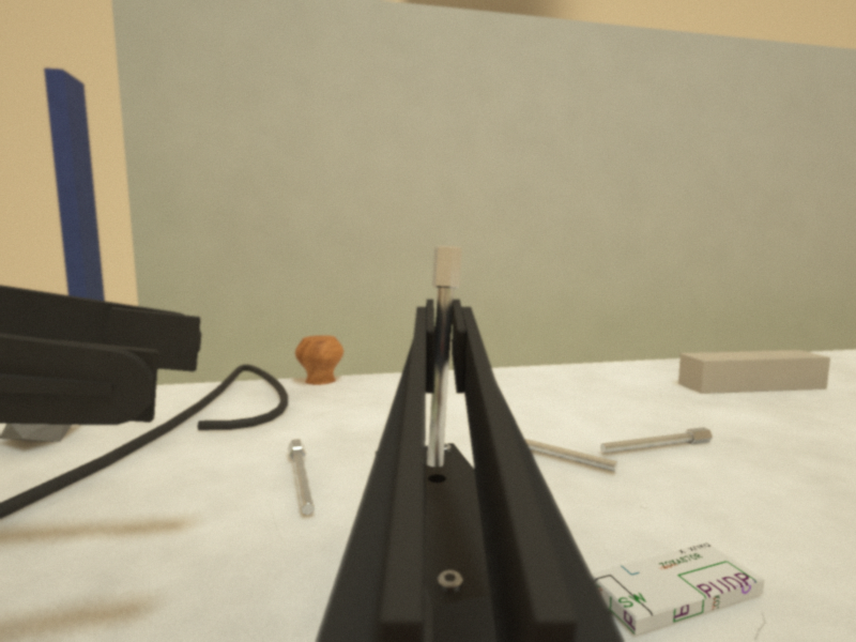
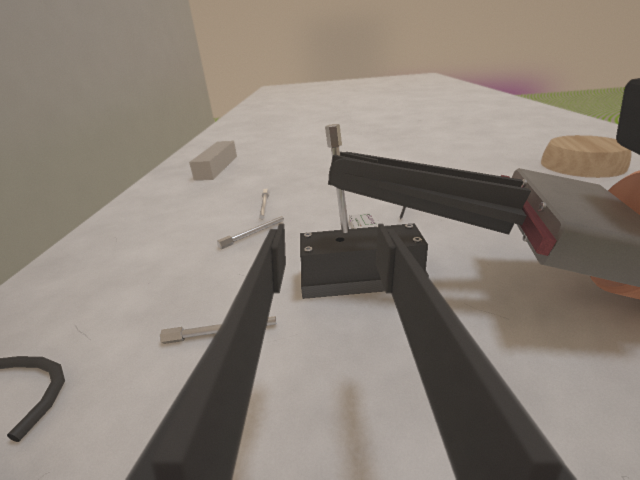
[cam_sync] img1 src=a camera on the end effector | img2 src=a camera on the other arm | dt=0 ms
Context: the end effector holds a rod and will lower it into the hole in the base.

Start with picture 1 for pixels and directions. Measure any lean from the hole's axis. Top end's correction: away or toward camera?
toward

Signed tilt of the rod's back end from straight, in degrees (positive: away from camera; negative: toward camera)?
+5°

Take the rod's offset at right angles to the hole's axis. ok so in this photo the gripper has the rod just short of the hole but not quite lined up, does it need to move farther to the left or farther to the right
farther to the right

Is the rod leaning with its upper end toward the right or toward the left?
Its upper end is leaning toward the right.

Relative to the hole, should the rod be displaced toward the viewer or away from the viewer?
Away from the viewer

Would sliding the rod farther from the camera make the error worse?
No
